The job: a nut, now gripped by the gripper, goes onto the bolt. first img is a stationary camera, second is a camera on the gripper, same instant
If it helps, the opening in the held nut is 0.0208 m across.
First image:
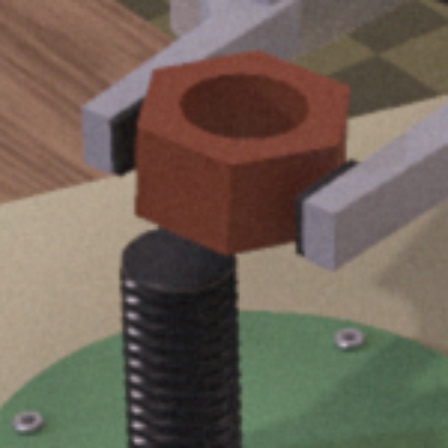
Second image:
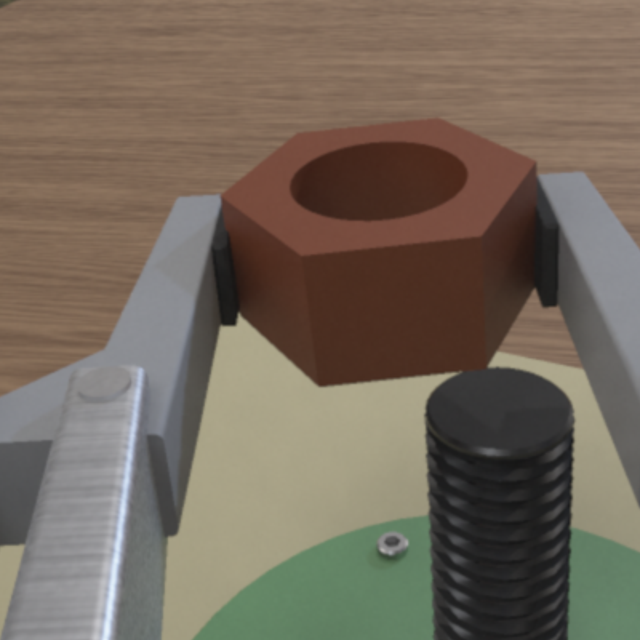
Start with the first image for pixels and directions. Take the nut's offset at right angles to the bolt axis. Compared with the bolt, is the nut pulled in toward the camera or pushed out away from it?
Pulled in
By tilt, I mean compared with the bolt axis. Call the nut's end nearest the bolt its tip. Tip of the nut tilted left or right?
Left
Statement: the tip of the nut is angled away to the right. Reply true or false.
false
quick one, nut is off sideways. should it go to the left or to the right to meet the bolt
to the left
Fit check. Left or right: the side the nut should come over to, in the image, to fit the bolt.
Left
